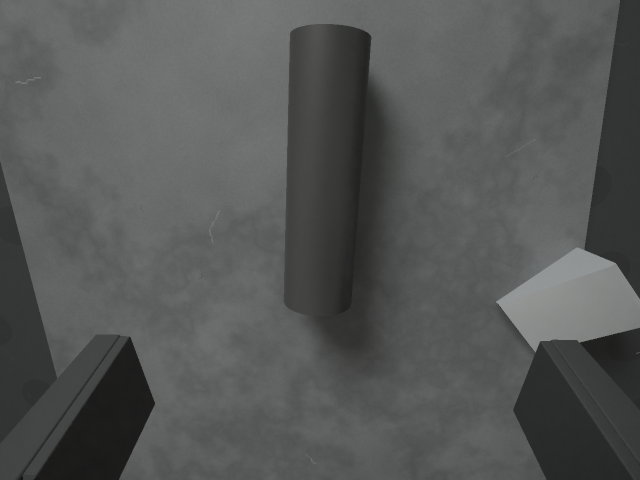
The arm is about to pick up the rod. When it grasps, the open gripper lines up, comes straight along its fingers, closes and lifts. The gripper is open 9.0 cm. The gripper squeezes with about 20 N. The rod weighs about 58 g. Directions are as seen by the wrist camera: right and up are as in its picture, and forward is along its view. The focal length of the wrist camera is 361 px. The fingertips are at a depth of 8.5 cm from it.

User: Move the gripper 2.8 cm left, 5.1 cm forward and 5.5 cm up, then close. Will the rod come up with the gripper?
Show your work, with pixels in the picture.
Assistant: Open fingertips: (136, 179) and (372, 179)
Their height above the table: 1.8 cm
Way in: clear.
The fingers overlap it by 1.4 cm from their tips.
Width at the pads: 2.8 cm
Once gripped, the pads press on it about 15° from head-on.
Weight: about 58 g
Center of mass: (323, 181)
The pads can hold that.
Answer: Yes.

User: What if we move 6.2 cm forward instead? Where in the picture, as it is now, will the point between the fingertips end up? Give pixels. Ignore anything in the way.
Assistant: (326, 317)

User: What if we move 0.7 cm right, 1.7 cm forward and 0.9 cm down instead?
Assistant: (354, 381)

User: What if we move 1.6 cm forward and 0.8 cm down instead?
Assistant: (329, 381)
